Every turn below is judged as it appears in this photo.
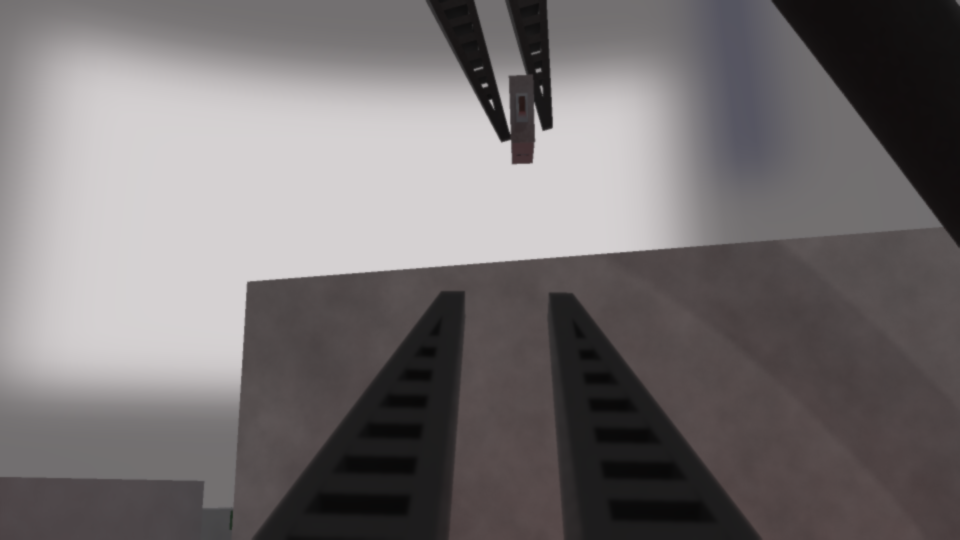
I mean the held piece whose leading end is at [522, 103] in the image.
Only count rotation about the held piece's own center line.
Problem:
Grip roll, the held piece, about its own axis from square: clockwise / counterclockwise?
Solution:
clockwise
